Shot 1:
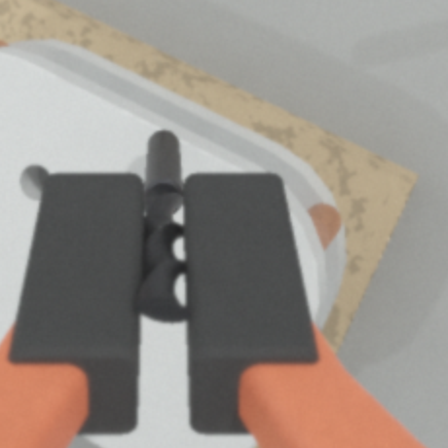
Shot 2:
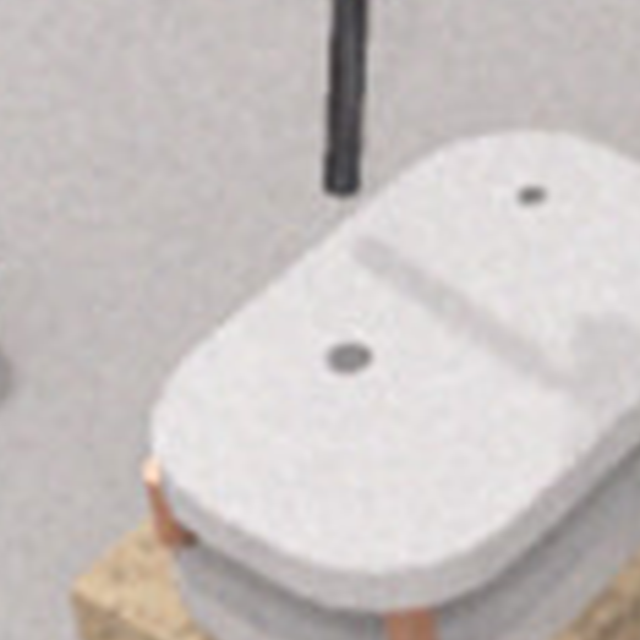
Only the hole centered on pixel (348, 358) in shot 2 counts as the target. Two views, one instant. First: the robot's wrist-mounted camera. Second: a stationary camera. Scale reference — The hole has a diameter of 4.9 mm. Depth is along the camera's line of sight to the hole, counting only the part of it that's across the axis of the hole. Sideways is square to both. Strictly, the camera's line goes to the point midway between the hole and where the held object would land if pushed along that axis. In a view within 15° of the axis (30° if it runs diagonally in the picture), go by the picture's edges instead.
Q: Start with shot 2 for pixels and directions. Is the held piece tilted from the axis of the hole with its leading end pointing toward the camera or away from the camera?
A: toward

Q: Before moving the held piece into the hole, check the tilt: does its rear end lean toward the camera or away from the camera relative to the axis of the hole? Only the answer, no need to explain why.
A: away

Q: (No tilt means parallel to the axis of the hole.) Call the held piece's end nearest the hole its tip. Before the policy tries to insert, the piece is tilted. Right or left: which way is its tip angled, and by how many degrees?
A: Left, 9 degrees

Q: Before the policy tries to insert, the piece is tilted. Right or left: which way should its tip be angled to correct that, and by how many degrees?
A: Right, 9 degrees

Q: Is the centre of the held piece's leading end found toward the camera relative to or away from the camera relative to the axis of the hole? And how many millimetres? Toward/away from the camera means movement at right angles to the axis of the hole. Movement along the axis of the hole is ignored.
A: 20.8 mm away

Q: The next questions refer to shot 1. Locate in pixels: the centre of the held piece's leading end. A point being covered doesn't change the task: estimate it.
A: (163, 145)

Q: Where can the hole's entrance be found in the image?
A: (36, 182)

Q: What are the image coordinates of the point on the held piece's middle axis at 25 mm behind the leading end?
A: (163, 197)

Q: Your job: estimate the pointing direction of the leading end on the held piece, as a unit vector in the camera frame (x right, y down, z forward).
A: [0.00, -0.08, 1.00]

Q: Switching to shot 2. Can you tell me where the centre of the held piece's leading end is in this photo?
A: (341, 192)

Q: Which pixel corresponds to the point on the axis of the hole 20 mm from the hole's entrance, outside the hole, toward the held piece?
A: (329, 209)

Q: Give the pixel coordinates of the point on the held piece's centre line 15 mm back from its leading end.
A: (347, 59)

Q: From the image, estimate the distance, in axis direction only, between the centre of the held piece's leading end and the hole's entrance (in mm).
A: 4.3

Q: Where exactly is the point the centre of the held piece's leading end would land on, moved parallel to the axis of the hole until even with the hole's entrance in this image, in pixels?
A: (345, 223)

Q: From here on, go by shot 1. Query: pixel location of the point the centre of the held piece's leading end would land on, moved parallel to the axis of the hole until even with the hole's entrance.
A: (174, 139)
